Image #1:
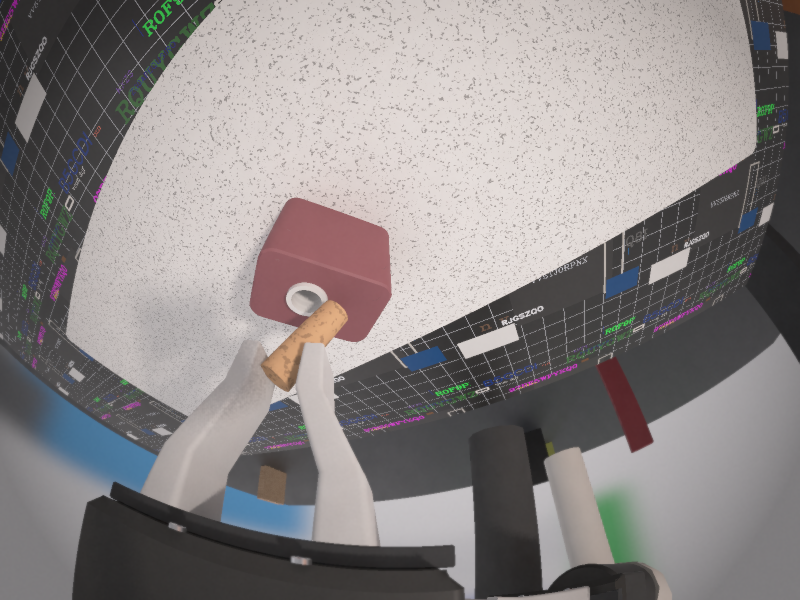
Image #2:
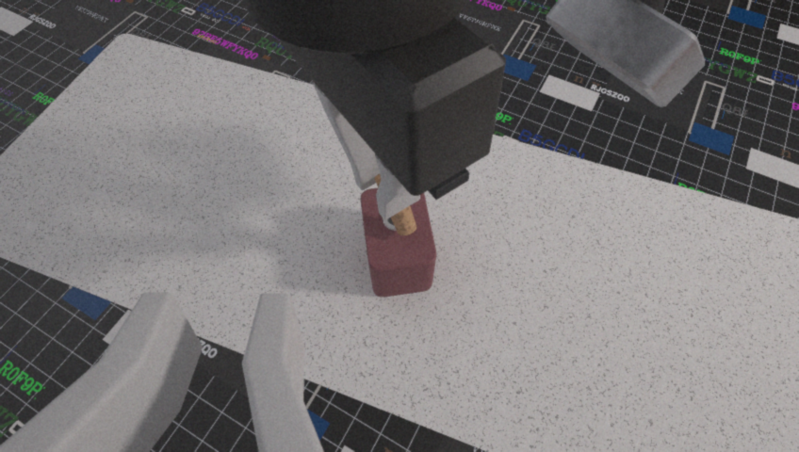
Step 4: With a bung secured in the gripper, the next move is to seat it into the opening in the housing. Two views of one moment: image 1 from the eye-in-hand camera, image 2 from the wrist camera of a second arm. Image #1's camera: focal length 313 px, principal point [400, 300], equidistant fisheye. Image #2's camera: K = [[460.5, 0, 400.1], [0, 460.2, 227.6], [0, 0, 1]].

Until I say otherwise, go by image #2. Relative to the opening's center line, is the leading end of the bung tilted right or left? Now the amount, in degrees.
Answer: 17 deg right

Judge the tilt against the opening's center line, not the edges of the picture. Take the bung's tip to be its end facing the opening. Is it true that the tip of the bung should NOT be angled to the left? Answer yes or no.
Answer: no

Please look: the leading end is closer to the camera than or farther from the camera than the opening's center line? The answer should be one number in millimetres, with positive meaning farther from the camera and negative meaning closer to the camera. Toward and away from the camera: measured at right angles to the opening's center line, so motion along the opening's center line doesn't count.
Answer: -11

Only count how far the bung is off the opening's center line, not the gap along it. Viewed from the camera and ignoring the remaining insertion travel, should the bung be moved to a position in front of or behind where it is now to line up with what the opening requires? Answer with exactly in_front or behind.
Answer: behind

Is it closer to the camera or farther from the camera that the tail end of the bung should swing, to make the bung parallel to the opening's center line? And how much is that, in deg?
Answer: 27 deg closer

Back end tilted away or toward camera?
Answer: away
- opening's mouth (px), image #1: [306, 301]
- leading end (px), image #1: [335, 311]
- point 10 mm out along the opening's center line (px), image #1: [302, 320]
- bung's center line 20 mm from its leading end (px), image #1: [303, 347]
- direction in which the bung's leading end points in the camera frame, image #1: [0.48, -0.61, 0.63]
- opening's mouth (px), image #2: [397, 216]
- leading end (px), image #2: [406, 229]
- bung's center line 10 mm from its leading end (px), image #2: [401, 215]
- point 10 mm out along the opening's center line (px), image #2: [396, 207]
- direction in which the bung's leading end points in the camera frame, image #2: [0.30, 0.79, 0.54]
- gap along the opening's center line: 4 mm
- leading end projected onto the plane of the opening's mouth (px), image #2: [406, 233]
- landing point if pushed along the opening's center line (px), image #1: [336, 303]
